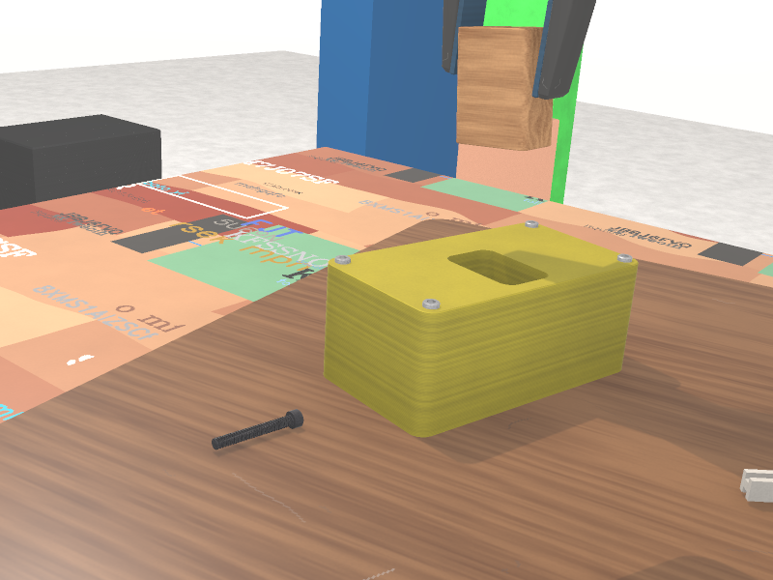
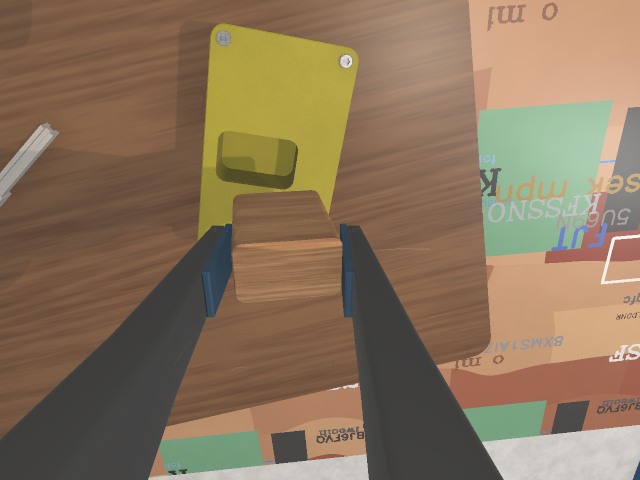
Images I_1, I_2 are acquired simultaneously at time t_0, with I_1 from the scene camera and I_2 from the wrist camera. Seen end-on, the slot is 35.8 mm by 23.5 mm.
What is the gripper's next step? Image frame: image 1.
Tilt the gripped block's rear end 4° right and 3° toward the camera, pivoting on its leading end. Turn it 10° clockwise, as seen from its rear end. Shift the gripped block 2 mm right and 13 mm toward the camera. Then guide it straight in.
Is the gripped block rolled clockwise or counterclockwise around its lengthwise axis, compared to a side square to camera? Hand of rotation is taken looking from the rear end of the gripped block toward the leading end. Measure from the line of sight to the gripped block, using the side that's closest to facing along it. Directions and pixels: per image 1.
clockwise
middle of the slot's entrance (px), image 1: [497, 266]
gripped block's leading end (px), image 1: [503, 144]
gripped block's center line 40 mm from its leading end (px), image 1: [506, 32]
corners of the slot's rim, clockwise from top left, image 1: [442, 257], [487, 248], [554, 276], [508, 286]
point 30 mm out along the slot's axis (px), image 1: [505, 188]
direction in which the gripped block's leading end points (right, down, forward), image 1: [0.00, 0.96, 0.29]
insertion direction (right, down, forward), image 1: [-0.06, 0.93, 0.35]
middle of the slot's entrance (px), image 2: [256, 161]
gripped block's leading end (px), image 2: [277, 216]
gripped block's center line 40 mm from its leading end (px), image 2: [288, 268]
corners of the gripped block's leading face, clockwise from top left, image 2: [232, 194], [319, 189], [319, 236], [236, 242]
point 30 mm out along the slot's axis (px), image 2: [252, 181]
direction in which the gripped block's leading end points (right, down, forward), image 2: [-0.17, -0.43, 0.89]
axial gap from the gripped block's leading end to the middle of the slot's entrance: 43 mm
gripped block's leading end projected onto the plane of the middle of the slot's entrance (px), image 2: [278, 180]
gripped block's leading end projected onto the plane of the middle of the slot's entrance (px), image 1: [491, 255]
